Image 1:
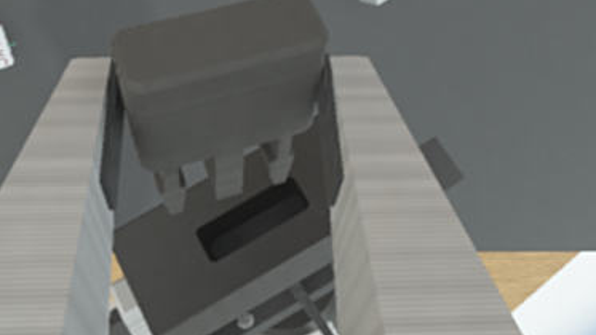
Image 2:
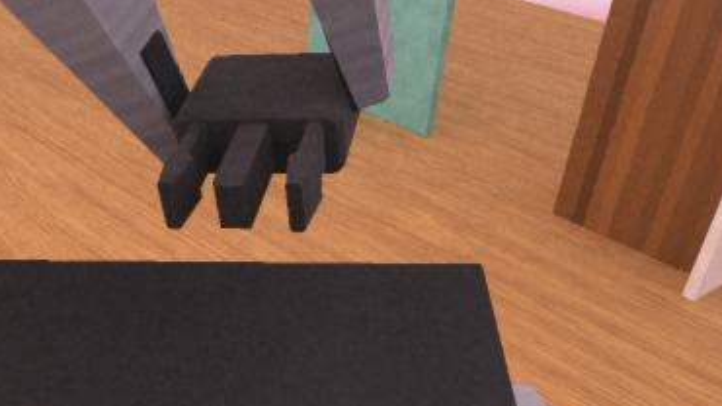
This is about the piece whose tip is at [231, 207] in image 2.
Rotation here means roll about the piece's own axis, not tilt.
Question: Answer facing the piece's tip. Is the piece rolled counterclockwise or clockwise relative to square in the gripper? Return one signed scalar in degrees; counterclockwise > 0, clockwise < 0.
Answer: -17
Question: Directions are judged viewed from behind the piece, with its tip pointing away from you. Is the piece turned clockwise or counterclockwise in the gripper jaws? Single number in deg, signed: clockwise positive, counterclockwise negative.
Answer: -17
